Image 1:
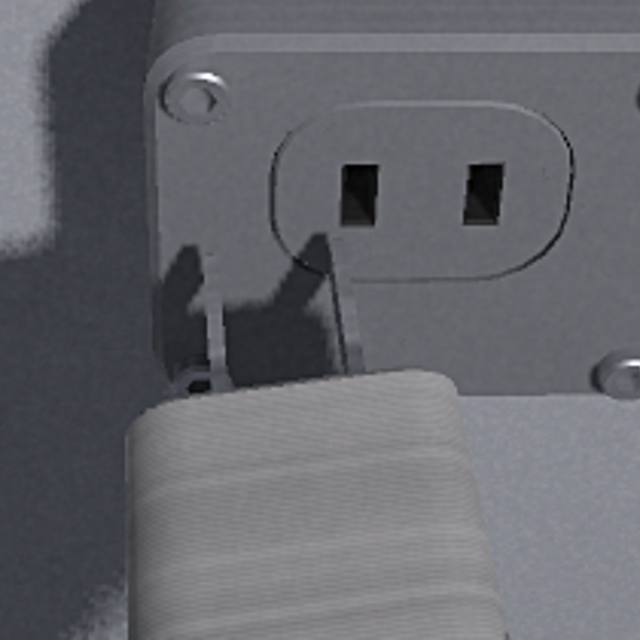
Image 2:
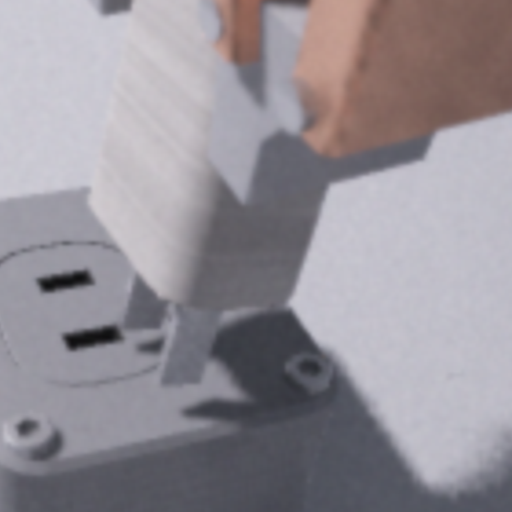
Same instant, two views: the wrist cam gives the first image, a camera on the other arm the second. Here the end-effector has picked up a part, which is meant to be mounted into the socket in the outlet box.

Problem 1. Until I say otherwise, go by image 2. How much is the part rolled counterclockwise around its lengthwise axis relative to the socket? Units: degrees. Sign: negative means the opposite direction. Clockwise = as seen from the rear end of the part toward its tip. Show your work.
Across its tip, its midline runs from (136, 356) to (177, 353)
Matched to the socket, that would run from (136, 356) to (177, 354)
So it's rolled about 2° counterclockwise
Answer: +2
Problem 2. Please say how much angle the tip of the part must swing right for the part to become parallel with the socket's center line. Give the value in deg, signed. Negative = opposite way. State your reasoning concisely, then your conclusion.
Tip at (157, 355)
20 mm back along its center line: (192, 227)
If it were straight, that would be at (172, 239)
The difference has a component of 20.4 px right
At about 7.94 px/mm, that's 20.4 / 7.94 = 2.6 mm
Its rear end leans asin(2.6 / 20) = 7° that way, so its tip points left
Answer: +7
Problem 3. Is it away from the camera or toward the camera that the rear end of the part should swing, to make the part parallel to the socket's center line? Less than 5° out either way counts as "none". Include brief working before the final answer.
If it were straight, the part would be seen about 46° from end-on
It's seen about 57° from end-on
Its rear end leans 57 - 46 = 11° away from the camera, so its tip points toward the camera
Answer: toward
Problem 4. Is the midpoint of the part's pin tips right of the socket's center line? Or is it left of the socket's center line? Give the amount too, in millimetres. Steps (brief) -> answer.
Tip at (157, 355), socket at (79, 308)
Gap along the axis ≈ 2.8 mm
Pushed straight in, it lands at (155, 370)
Its miss has a component of 81.7 px right
Scale that way ≈ 7.09 px/mm
Offset = 81.7 / 7.09 = 11.5 mm
Answer: 11.5 mm right
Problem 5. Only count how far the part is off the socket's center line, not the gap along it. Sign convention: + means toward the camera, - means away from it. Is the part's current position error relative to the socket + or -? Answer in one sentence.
The error is +.
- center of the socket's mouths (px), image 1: (421, 195)
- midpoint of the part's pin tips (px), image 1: (274, 262)
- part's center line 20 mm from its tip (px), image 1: (297, 466)
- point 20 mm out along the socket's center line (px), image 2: (86, 196)
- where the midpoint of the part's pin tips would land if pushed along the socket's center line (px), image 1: (274, 240)
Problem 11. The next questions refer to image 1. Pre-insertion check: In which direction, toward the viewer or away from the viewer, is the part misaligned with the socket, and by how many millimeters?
Away from the viewer, 4.8 mm
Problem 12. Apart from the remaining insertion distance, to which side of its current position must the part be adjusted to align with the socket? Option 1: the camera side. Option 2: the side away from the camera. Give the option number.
1
